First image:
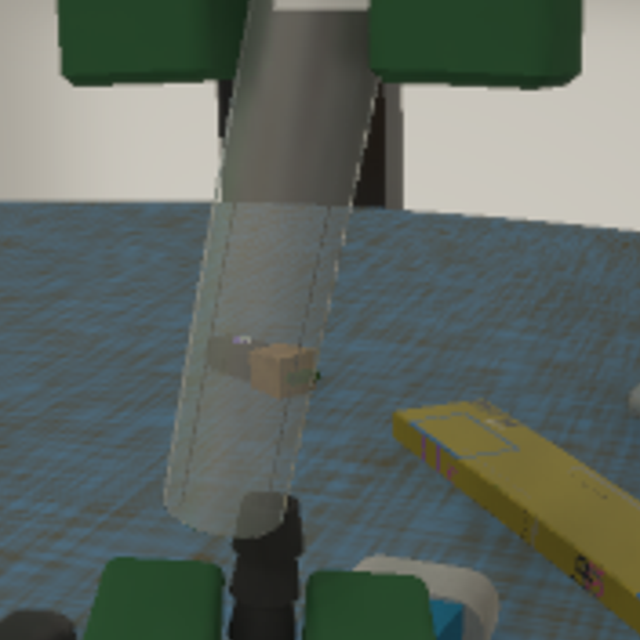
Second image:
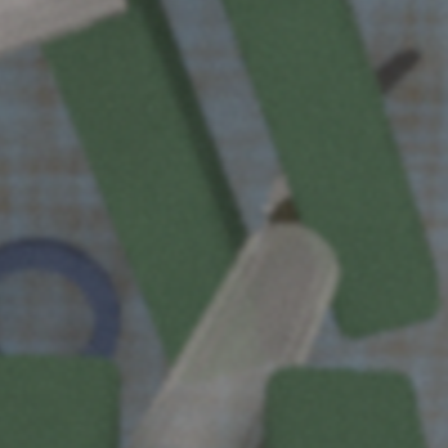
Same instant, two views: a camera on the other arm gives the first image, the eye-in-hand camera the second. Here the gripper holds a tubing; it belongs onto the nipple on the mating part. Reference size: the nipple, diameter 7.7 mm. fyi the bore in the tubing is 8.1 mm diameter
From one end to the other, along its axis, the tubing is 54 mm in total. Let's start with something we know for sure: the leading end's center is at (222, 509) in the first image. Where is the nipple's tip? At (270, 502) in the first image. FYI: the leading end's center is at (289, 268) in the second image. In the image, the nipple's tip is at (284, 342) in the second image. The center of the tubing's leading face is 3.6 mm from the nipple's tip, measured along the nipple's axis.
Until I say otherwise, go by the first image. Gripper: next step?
Tilt the tubing's tail end 7° to the left and 4° away from the viewer, pivoting on its leading end. Move the tubing 4.7 mm to the right and 10.5 mm away from the viewer. Then guide it straight on.
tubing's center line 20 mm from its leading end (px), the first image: (260, 312)
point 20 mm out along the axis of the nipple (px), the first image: (282, 316)
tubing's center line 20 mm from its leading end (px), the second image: (253, 340)
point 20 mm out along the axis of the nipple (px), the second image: (273, 422)
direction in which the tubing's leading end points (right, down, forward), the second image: [0.26, -0.52, 0.81]
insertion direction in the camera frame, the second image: [0.12, -0.55, 0.83]
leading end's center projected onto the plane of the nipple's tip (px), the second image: (291, 256)
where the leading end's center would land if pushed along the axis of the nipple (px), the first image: (221, 543)
